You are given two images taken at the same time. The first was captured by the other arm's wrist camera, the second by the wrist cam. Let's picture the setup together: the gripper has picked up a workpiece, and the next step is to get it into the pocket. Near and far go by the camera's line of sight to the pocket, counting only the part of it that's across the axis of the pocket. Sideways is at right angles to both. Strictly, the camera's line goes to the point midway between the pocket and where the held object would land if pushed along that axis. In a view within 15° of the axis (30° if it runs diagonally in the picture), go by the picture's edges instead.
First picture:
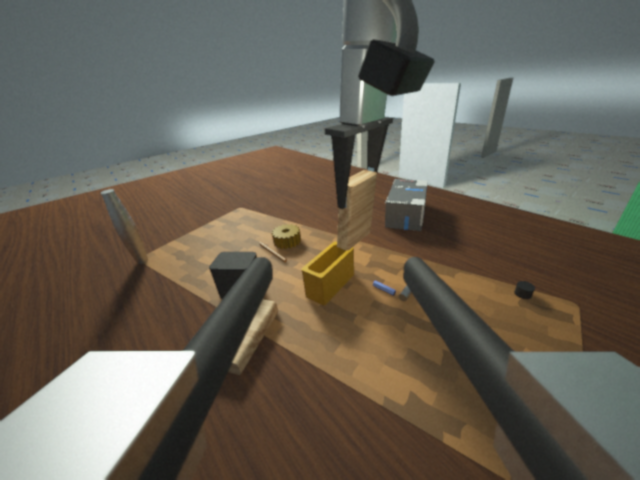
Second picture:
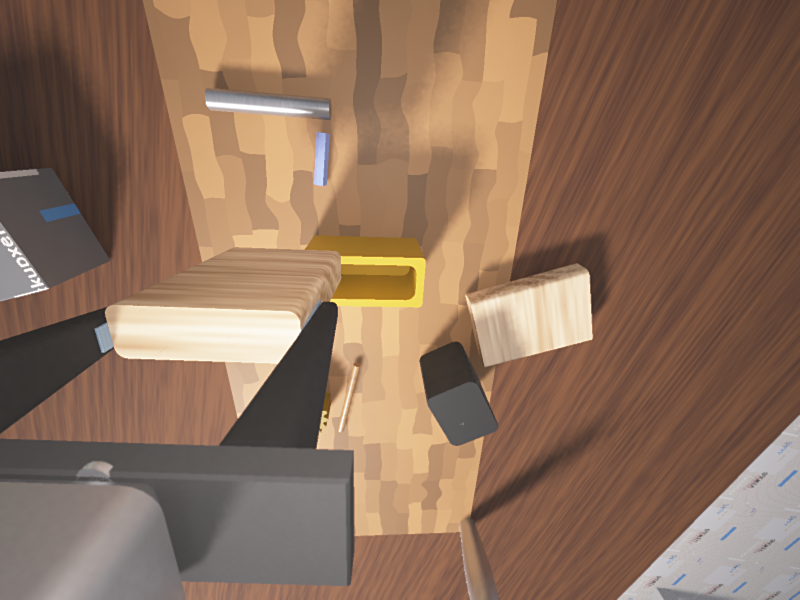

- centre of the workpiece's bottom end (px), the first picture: (354, 238)
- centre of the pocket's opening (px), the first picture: (328, 257)
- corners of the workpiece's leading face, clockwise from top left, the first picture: (335, 246), (359, 227), (371, 231), (348, 251)
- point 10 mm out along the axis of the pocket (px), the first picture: (328, 251)
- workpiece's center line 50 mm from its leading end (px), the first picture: (357, 202)
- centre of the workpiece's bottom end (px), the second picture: (286, 265)
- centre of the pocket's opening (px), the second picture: (362, 282)
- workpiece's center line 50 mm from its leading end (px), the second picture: (246, 299)
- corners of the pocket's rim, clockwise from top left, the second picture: (307, 263), (417, 265), (414, 300), (309, 298)
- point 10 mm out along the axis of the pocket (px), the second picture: (362, 289)
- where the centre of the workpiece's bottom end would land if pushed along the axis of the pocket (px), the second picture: (290, 259)
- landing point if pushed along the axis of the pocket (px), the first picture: (354, 245)

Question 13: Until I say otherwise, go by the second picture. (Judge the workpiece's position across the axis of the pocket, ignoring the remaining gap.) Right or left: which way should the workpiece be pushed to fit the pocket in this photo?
It should be pushed to the right.

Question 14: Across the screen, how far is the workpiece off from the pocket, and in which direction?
41 mm to the left

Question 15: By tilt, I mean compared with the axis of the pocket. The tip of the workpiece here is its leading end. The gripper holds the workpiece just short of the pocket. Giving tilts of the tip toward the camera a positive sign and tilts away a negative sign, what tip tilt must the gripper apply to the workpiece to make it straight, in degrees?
+3°

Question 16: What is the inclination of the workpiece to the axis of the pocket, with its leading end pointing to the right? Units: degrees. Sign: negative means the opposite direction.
4

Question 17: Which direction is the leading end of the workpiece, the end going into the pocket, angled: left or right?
right
